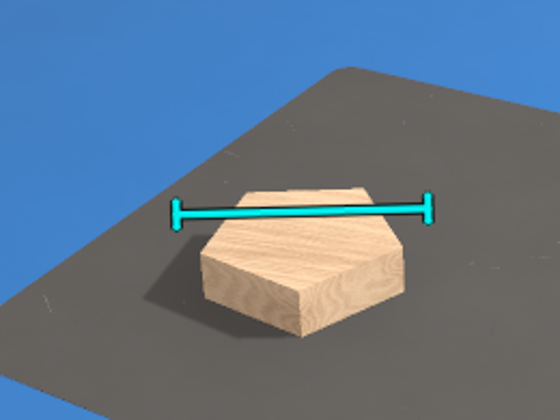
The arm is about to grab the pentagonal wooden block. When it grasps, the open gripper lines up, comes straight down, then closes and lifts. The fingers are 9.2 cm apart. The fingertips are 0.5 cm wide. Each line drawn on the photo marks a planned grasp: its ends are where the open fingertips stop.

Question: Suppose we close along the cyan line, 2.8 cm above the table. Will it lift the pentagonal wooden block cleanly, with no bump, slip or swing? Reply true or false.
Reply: false
